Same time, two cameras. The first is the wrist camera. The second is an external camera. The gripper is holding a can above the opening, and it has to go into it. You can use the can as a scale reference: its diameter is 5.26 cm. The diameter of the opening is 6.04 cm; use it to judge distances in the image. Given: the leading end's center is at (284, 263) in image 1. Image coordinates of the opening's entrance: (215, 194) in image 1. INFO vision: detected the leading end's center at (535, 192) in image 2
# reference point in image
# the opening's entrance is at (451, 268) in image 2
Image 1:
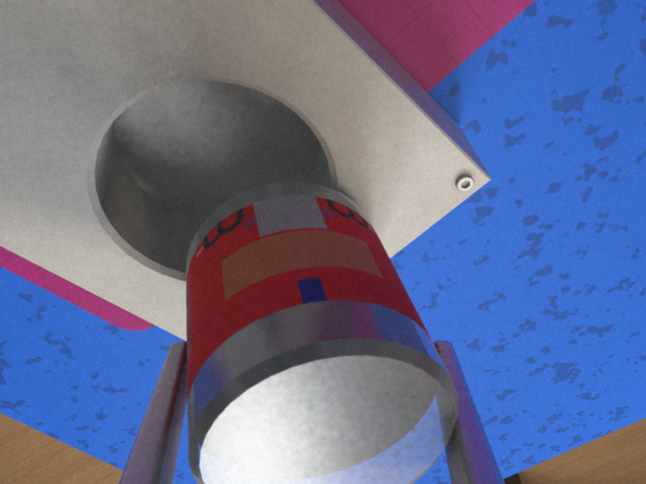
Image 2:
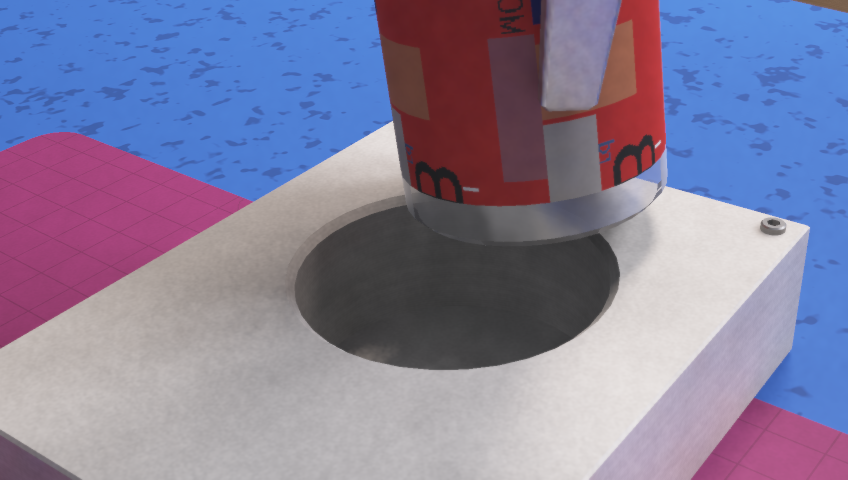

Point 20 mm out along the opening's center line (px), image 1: (211, 243)
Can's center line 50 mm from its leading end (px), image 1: (319, 404)
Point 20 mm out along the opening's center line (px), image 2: (448, 175)
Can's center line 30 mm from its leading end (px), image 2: (520, 49)
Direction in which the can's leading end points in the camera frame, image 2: [0.13, 0.90, 0.42]
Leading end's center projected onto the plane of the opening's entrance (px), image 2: (535, 215)
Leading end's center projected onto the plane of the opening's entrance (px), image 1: (283, 250)
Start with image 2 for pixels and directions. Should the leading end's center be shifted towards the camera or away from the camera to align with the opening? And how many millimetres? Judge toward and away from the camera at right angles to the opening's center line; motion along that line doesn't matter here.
Towards, 20 mm
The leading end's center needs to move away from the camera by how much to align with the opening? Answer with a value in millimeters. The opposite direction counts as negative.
-20
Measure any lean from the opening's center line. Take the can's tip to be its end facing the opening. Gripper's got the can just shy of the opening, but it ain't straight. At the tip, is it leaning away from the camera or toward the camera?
Toward
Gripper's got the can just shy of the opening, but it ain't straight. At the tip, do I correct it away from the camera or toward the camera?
Away
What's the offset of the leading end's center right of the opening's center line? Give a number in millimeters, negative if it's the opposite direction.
+17
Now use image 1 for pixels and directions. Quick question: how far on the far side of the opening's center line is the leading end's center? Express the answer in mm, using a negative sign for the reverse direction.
+19
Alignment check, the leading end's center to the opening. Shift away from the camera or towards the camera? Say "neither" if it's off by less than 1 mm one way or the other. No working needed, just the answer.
Towards
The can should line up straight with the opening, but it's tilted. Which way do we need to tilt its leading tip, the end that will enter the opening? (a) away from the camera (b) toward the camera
b
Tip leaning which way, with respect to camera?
Away from the camera.
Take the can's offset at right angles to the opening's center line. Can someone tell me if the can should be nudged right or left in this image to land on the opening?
It should be nudged left.
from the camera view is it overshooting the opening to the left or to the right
to the right
